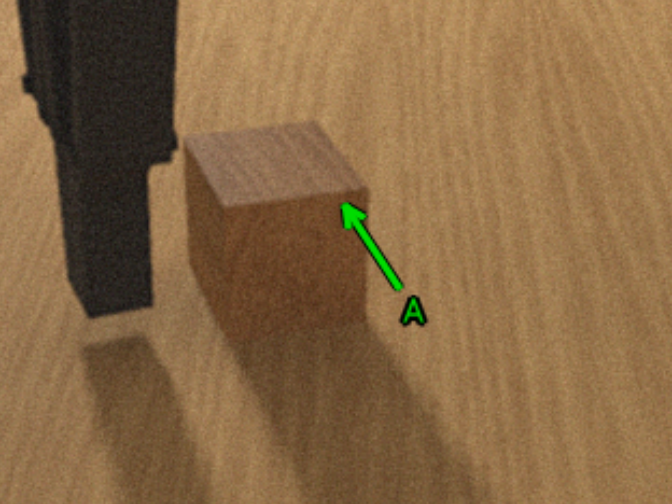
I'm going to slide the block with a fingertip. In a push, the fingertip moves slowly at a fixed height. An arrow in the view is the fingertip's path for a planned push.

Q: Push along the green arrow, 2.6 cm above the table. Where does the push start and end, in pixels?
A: From (398, 286) to (345, 207)

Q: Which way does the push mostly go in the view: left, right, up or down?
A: up

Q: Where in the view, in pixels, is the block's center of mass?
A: (273, 227)

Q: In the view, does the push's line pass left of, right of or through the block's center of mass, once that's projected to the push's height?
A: Right of it

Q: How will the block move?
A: It slides, and turns counterclockwise by about 20° (seen from above).
